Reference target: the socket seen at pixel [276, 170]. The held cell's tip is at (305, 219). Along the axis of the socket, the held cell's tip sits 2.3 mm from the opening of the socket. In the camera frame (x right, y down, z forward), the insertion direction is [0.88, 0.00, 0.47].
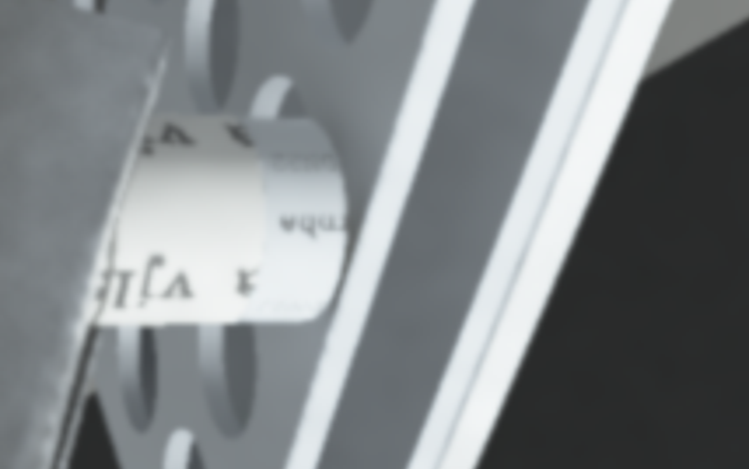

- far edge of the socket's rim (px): (243, 171)
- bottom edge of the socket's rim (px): (276, 264)
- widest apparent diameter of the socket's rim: 188 px
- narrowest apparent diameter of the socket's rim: 69 px
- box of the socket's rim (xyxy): [243, 76, 312, 264]
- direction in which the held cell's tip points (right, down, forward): [0.87, 0.01, 0.48]
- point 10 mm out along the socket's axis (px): (208, 170)
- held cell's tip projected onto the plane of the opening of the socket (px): (321, 218)
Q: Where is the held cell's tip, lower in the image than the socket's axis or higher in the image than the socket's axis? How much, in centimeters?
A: 0.7 cm lower
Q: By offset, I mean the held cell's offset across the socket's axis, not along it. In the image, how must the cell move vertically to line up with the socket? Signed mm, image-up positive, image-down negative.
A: +7 mm
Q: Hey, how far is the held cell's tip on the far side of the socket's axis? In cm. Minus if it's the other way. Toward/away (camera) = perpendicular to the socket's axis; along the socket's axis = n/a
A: -1.6
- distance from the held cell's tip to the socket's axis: 1.7 cm
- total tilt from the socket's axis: 1.1°
